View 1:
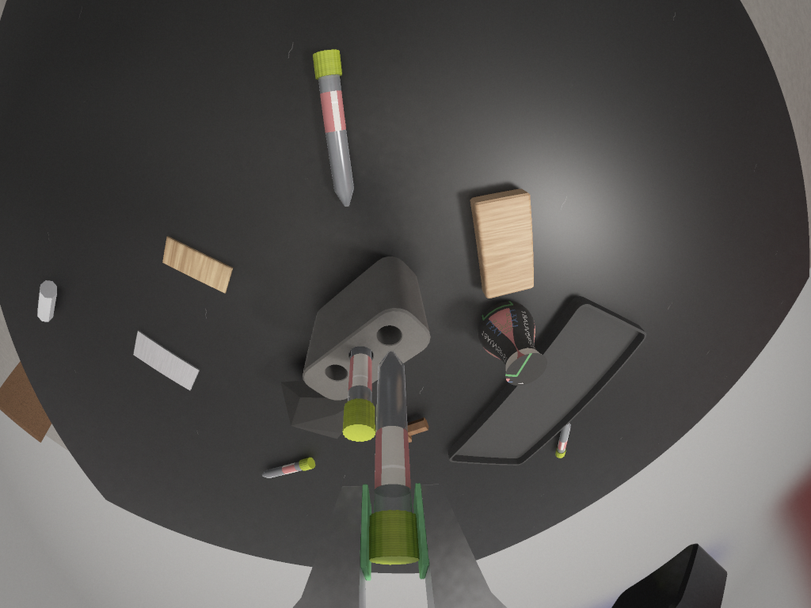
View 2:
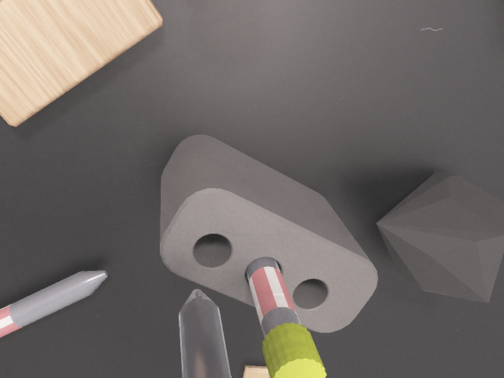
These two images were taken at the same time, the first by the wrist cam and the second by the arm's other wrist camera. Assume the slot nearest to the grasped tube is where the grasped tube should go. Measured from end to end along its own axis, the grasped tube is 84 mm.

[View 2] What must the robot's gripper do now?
Swing the grasped tube's rear end 2° closer to the camera, pivoting on its tip. Shift the grasped tube 6.2 mm right and 1.2 mm closer to the camera. Then guide it straight in.
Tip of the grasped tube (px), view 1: [391, 352]
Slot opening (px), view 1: [389, 336]
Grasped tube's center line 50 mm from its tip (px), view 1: [392, 457]
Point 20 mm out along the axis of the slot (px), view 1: [391, 365]
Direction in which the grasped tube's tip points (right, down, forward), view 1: [-0.04, -0.55, 0.83]
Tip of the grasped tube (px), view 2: [196, 292]
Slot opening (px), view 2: [212, 251]
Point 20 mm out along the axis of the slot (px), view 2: [219, 288]
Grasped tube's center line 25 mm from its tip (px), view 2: [204, 359]
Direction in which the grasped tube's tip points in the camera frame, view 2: [-0.17, -0.42, 0.89]
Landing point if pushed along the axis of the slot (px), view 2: [193, 258]
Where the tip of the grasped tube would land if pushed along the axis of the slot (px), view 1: [389, 325]
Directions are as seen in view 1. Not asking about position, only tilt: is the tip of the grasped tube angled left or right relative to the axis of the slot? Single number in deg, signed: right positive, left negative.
2
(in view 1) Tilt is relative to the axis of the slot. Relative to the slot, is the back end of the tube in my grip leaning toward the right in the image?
No
